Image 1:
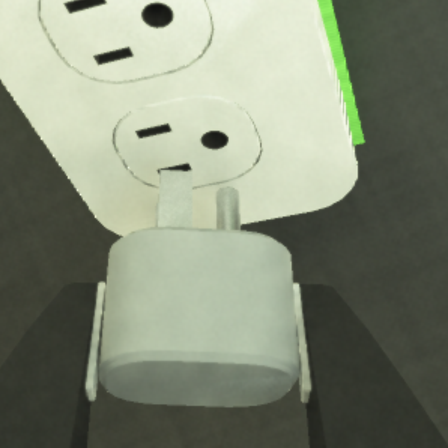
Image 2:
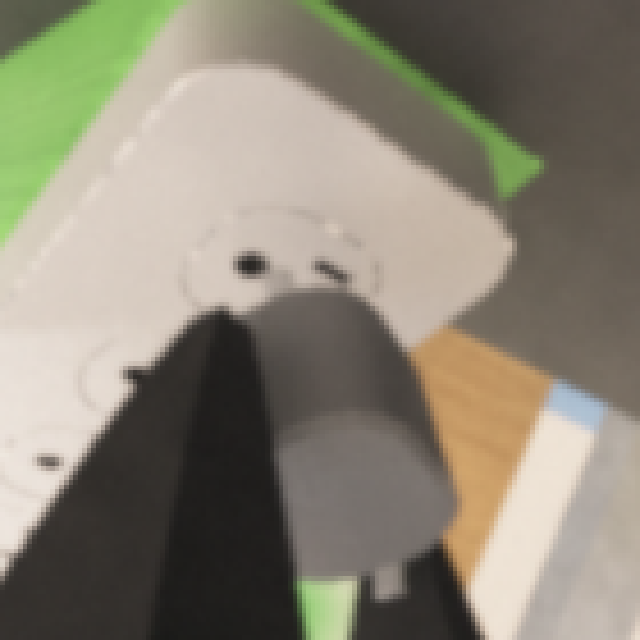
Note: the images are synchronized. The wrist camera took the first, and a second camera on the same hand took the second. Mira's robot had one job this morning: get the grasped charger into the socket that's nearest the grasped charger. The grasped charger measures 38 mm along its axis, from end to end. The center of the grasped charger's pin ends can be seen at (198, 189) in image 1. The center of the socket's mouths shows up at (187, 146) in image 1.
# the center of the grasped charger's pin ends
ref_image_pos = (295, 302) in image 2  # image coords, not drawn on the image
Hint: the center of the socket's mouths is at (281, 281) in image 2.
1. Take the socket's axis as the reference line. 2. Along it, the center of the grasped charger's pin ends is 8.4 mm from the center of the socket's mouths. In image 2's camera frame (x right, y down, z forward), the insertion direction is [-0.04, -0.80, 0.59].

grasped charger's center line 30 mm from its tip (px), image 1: (198, 336)
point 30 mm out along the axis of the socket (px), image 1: (185, 271)
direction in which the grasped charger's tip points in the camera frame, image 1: [0.01, -0.78, 0.62]
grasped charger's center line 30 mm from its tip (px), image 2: (329, 460)
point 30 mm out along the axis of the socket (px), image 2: (285, 438)
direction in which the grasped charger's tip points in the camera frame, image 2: [-0.16, -0.75, 0.65]
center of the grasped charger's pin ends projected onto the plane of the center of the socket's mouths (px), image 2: (293, 262)
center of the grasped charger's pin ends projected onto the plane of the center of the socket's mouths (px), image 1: (199, 158)
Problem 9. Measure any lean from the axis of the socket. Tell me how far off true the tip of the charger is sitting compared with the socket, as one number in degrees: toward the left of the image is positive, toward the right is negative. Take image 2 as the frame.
7°
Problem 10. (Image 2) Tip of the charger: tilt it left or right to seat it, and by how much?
Right by 7°
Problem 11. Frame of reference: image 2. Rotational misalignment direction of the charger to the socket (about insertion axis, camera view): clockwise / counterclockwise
clockwise
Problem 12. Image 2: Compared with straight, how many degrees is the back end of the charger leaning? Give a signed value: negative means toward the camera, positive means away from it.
-4°
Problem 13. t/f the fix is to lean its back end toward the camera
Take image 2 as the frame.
false
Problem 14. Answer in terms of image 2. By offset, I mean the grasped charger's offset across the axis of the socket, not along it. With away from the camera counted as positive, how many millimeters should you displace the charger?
4.1 mm
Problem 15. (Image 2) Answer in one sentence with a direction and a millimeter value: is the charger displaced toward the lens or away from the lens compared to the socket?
It is displaced 4.1 mm toward the lens.
